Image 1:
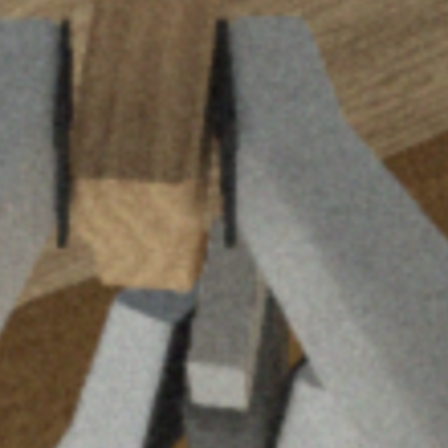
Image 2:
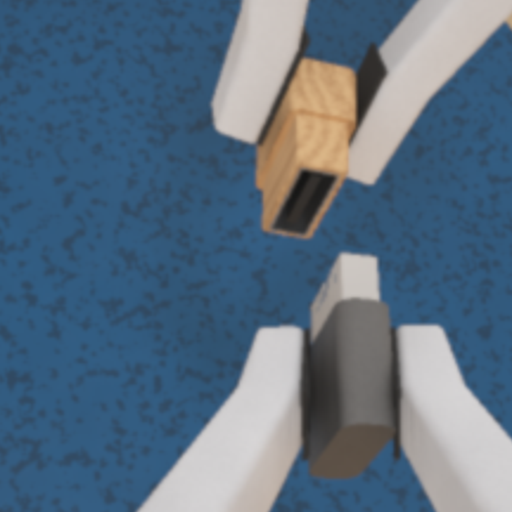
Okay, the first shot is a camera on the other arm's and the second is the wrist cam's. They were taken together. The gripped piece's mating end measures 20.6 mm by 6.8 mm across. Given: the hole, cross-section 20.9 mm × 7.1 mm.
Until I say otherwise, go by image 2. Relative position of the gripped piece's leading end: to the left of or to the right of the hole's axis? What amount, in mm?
Right, 7 mm
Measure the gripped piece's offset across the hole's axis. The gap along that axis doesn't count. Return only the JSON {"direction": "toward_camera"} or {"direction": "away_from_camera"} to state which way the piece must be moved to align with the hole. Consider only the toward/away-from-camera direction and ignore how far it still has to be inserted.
{"direction": "toward_camera"}
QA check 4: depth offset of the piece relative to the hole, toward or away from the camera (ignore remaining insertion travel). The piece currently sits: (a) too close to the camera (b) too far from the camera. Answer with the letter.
b
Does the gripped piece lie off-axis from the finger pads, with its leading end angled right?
No
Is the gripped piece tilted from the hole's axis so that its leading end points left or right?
Left
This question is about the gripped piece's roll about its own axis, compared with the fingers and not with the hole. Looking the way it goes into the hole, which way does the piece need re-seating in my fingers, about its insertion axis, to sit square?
Counterclockwise
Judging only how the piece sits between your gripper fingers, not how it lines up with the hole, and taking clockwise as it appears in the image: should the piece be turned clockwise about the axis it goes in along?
No
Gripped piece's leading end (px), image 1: [227, 291]
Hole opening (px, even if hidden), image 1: [159, 197]
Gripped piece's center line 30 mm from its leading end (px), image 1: [242, 405]
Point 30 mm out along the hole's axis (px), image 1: [173, 326]
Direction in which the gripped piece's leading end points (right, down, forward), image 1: [-0.12, -0.60, -0.79]
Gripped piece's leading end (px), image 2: [342, 282]
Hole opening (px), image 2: [303, 203]
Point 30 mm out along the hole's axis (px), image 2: [302, 338]
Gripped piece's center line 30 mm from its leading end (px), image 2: [349, 428]
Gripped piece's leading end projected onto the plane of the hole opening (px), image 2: [341, 206]
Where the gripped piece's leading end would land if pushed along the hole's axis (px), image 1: [222, 212]
